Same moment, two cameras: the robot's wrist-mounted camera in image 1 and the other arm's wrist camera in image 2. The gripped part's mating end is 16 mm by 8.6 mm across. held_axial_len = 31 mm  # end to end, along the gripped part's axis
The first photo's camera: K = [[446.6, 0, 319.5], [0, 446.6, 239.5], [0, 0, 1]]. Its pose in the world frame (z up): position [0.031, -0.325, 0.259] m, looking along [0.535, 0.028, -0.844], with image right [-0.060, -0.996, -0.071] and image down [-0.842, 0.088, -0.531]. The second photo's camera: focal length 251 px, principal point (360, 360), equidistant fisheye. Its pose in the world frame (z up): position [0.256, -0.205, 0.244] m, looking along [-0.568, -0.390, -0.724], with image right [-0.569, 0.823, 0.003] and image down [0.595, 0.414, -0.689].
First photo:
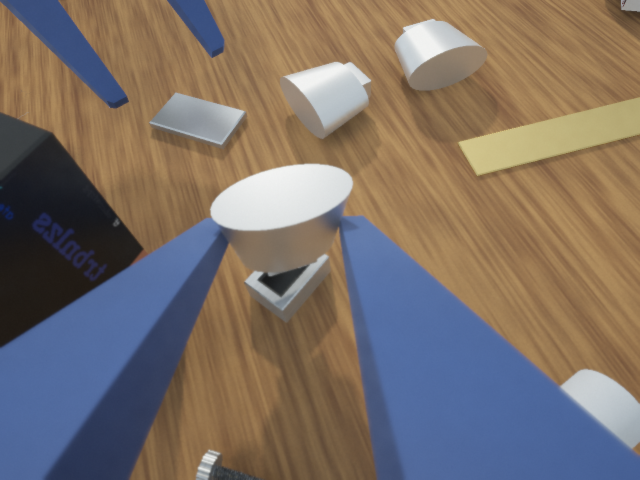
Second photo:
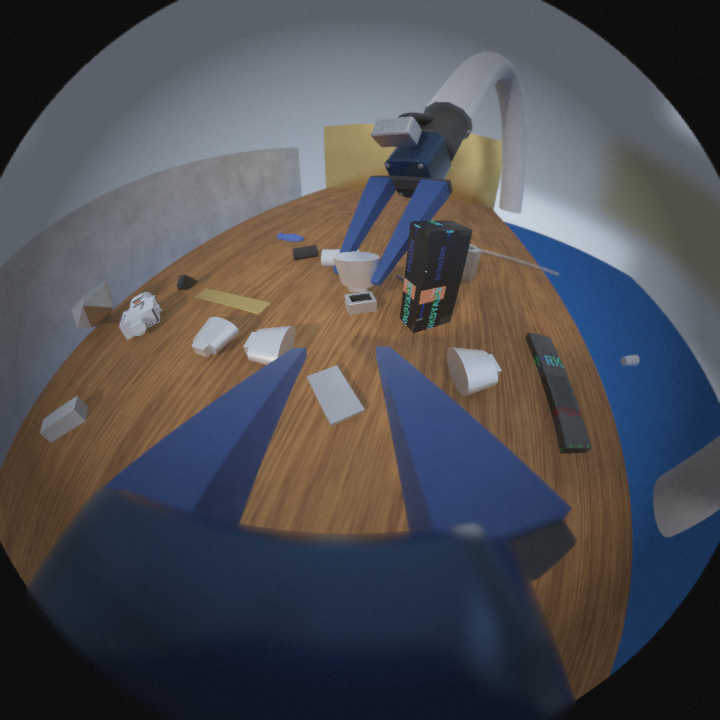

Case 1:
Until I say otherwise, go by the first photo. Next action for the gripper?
Tilt the gripped part's top 5° to the left, pivoting on its leading end. Turn it 32° anticlockwise, as seen from its top. Shift the gripped part 1.7 mm to the left and 0.9 mm away from the viewer. Then guide it straight in.
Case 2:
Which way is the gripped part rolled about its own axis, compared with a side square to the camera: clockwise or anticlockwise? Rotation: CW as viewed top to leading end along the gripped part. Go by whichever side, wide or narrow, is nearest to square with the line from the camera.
anticlockwise
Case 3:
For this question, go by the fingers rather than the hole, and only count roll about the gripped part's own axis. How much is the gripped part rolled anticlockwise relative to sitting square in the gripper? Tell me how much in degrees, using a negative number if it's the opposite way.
18
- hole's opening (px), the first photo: (286, 268)
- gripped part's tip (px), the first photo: (289, 259)
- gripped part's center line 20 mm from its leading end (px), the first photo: (285, 220)
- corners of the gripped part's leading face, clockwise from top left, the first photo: (263, 255), (307, 242), (316, 262), (270, 276)
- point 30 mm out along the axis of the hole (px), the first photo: (272, 217)
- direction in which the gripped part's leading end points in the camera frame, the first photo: [0.00, 0.58, 0.82]
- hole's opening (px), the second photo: (360, 297)
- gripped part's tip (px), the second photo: (359, 289)
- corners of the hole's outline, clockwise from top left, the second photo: (350, 296), (368, 293), (371, 299), (352, 301)
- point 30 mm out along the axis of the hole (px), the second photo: (360, 266)
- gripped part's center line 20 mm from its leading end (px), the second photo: (356, 268)
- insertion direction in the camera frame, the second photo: [0.00, 0.69, 0.72]
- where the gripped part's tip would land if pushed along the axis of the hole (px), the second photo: (359, 296)
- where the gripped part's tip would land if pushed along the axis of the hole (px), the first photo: (292, 269)
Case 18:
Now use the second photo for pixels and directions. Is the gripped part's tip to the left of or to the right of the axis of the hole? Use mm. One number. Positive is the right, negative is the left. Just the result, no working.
-1.2
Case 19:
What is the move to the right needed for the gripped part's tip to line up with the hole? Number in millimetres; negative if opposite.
1.2
